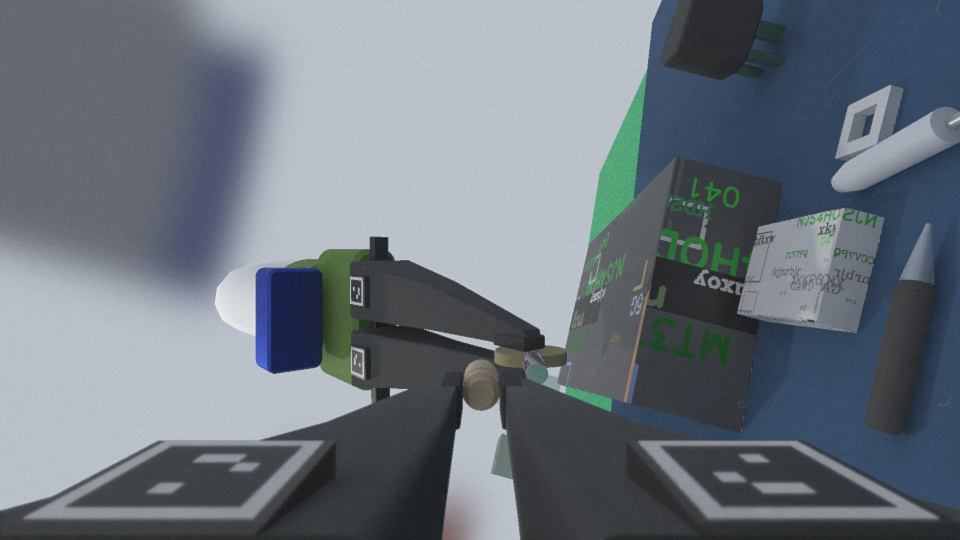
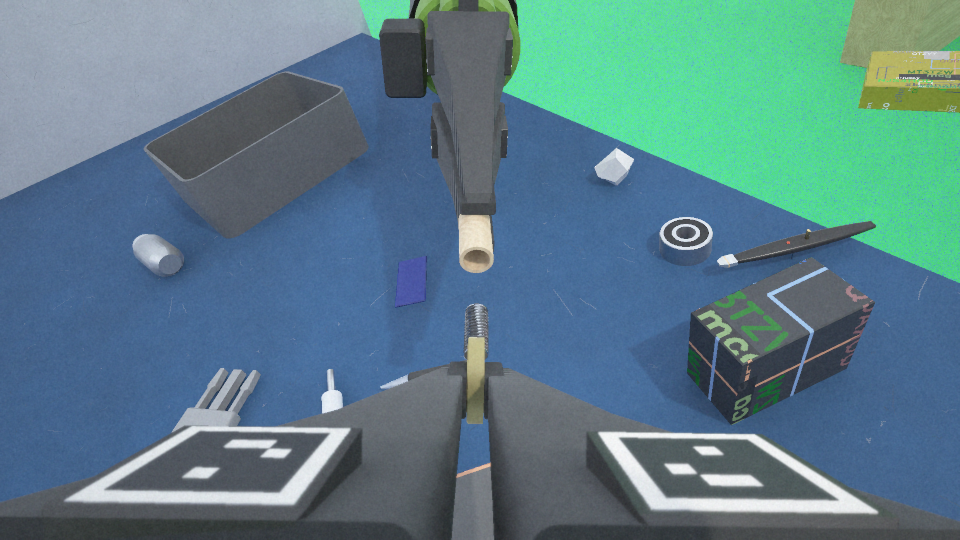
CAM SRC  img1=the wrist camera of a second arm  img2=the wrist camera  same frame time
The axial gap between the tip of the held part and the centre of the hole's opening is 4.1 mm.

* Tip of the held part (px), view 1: (536, 373)
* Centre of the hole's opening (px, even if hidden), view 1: (481, 376)
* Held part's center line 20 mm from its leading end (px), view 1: (532, 360)
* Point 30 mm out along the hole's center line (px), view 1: (481, 360)
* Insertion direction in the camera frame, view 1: [0.00, 0.00, -1.00]
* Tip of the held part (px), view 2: (476, 310)
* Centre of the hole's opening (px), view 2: (476, 260)
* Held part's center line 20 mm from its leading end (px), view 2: (475, 358)
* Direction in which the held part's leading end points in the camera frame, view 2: [0.01, -0.68, 0.74]
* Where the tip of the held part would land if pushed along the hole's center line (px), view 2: (476, 302)
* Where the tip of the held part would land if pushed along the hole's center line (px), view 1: (538, 376)
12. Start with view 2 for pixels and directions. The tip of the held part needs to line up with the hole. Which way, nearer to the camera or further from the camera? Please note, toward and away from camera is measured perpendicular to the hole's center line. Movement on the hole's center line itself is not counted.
Nearer
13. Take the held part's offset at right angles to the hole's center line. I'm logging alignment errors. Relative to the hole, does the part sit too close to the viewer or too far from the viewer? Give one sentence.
It sits too far from the viewer.
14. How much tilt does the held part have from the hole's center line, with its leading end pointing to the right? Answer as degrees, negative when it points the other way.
3
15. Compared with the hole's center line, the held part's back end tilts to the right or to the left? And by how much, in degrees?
3° left
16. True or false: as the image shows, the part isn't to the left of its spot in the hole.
False
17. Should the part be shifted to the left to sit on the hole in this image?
No
